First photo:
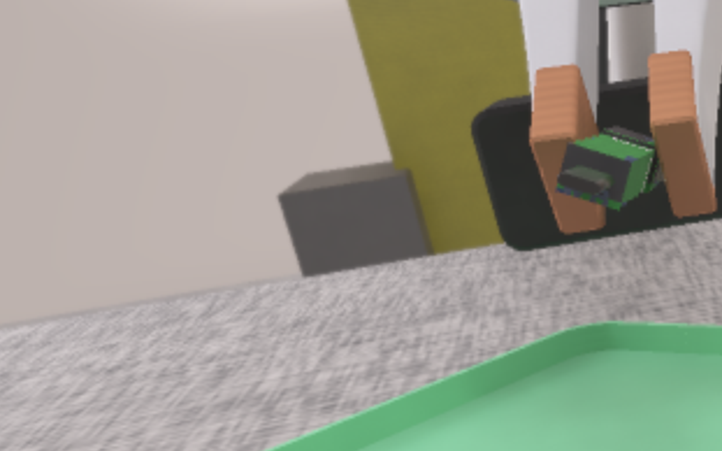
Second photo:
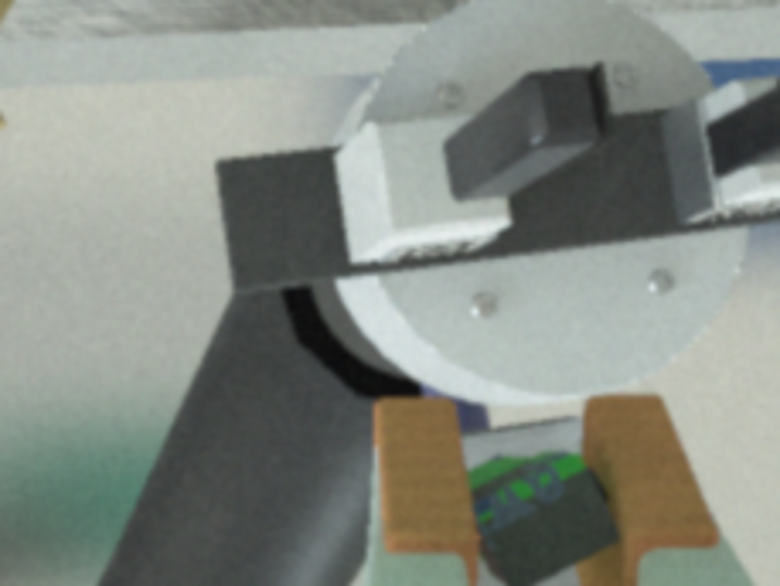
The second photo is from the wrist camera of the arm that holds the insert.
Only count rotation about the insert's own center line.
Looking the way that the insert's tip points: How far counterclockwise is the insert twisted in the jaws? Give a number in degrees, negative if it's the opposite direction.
26
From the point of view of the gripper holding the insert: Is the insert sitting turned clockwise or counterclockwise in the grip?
counterclockwise
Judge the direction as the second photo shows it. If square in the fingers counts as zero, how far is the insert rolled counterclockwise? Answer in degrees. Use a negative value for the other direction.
26
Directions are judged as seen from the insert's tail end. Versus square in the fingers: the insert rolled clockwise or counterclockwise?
counterclockwise
